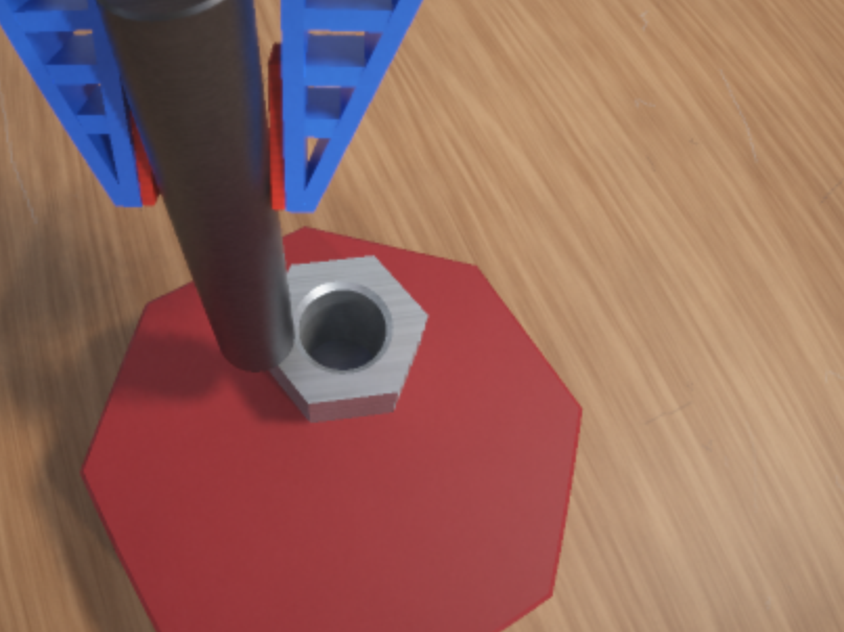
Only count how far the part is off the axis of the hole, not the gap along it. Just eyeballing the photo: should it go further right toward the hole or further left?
It should go further right.
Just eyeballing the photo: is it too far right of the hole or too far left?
It's too far left.
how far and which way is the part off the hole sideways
15 mm left
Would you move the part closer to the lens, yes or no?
No
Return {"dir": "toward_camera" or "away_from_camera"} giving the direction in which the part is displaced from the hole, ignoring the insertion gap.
{"dir": "toward_camera"}
